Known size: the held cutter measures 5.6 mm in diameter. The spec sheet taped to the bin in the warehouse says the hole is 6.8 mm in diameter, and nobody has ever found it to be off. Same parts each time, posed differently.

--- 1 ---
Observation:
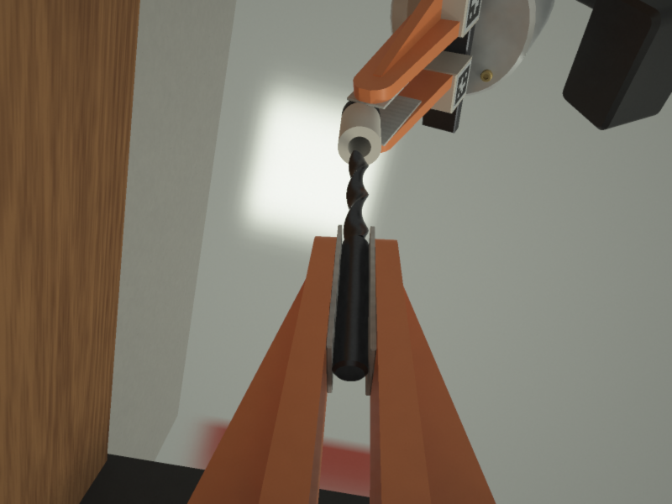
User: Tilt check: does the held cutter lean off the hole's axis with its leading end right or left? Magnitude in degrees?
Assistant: 0°

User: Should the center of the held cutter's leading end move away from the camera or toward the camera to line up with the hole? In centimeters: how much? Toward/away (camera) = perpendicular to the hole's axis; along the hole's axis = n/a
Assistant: 0.00 cm

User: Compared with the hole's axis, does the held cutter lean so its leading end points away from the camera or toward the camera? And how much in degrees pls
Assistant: 0°

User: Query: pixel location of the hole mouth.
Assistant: (359, 147)

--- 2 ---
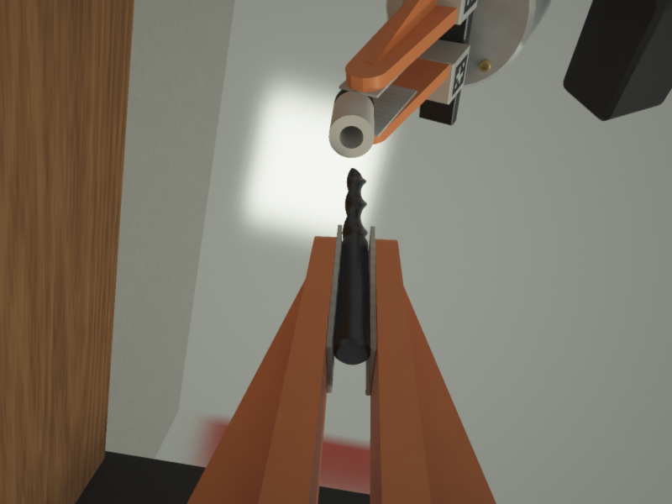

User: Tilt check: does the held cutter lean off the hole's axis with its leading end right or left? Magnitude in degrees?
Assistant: 0°

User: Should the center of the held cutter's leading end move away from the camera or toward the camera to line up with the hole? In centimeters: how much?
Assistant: Toward, 0.96 cm

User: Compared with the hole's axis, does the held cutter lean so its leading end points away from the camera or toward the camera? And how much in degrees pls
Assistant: Away, 9°

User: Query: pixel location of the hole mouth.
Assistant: (351, 137)

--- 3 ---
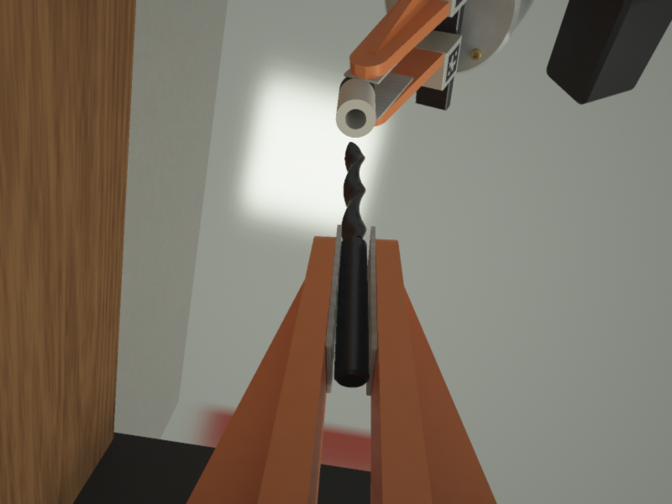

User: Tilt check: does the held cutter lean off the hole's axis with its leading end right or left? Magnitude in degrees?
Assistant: Left, 1°

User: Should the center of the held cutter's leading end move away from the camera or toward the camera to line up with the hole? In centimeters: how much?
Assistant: Away, 0.17 cm

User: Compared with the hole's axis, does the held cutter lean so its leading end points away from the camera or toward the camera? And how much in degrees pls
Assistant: Toward, 2°

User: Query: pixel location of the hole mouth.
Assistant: (355, 119)

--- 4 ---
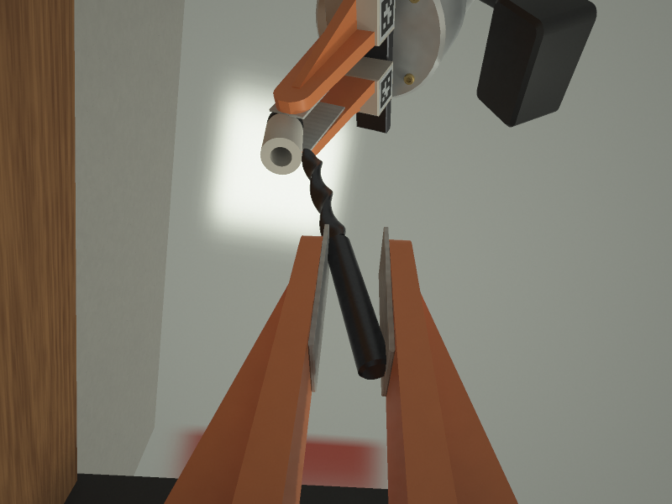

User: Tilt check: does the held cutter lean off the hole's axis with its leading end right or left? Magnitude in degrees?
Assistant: Left, 9°

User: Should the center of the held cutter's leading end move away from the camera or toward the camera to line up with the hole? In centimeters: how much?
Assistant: Away, 0.80 cm

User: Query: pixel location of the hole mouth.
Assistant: (281, 156)
